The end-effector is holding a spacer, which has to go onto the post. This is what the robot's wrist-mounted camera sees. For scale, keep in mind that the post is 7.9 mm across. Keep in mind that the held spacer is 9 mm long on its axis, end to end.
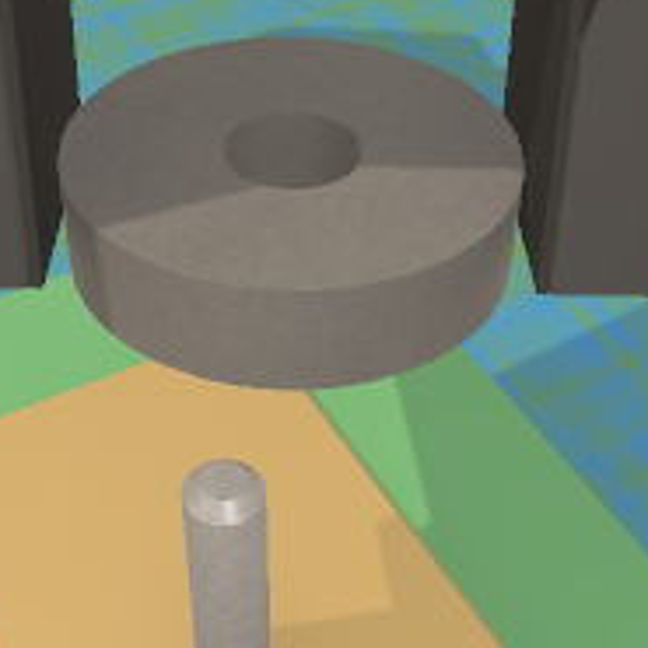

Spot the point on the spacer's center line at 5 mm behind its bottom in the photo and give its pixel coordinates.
(292, 193)

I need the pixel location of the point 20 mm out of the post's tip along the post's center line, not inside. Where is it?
(213, 320)

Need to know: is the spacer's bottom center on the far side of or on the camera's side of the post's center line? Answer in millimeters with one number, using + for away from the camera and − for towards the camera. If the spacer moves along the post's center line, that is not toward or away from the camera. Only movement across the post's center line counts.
+0.6

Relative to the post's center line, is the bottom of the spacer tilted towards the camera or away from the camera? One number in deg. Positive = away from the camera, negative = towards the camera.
-5.3

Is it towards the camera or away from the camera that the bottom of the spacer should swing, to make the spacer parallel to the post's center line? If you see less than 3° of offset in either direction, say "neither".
away

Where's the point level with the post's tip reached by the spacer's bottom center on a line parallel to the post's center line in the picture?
(292, 473)

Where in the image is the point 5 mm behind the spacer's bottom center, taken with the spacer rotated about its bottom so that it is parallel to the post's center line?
(291, 197)

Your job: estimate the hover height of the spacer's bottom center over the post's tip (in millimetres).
26.8

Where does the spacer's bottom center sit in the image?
(291, 249)

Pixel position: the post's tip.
(223, 480)

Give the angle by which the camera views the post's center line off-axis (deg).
40.1
